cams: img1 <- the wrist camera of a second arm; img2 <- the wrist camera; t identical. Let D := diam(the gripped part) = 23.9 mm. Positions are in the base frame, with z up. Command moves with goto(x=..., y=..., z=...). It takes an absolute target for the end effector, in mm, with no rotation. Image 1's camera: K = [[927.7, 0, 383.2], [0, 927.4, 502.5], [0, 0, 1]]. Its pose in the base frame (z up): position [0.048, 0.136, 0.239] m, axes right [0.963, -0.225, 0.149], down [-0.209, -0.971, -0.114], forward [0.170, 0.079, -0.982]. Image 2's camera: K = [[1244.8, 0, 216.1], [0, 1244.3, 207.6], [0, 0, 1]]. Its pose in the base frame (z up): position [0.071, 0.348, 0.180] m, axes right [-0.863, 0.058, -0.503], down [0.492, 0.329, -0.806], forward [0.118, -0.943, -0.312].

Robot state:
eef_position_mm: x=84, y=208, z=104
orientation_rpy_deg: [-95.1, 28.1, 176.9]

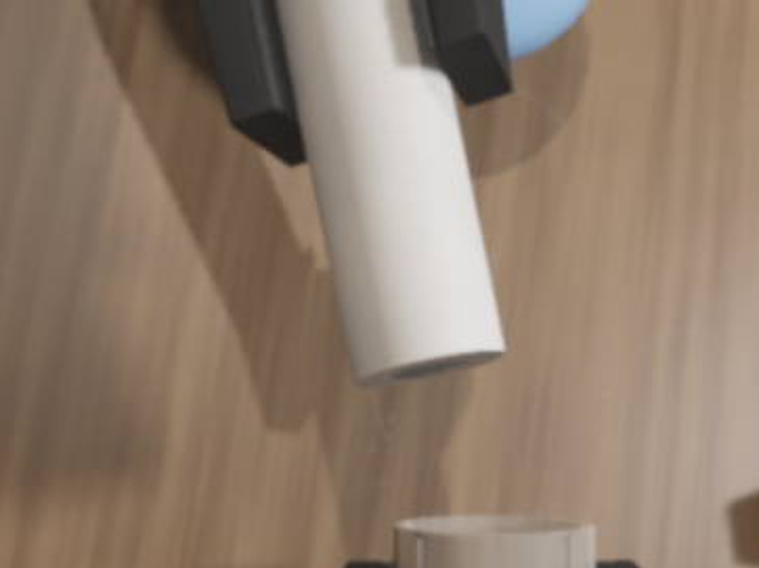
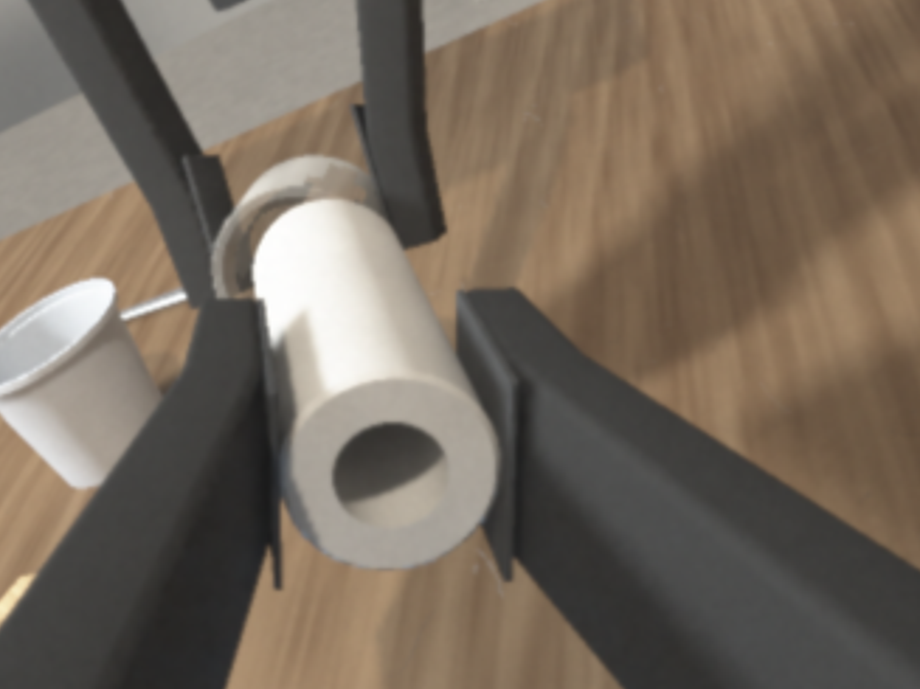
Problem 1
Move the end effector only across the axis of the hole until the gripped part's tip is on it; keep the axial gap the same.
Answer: goto(x=95, y=206, z=100)
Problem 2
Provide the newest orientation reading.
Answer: [-95.1, 28.1, 176.9]
